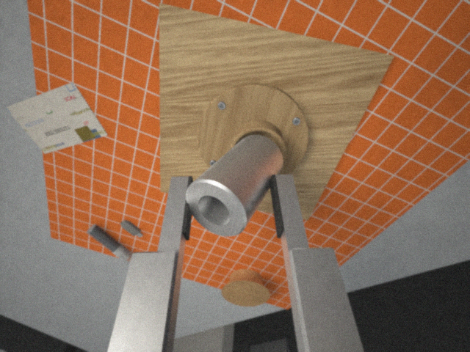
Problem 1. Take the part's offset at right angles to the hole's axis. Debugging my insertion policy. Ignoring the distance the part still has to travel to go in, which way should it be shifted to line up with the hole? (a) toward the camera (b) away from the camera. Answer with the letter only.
b
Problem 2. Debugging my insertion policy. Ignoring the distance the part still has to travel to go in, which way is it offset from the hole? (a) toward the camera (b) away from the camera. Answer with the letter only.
a
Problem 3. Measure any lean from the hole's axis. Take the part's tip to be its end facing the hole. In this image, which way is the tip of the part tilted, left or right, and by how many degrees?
Right, 22 degrees
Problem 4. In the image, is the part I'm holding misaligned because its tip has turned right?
Yes
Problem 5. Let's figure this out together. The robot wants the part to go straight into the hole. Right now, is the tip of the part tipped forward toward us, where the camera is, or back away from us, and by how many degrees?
Back away from us, 3 degrees.
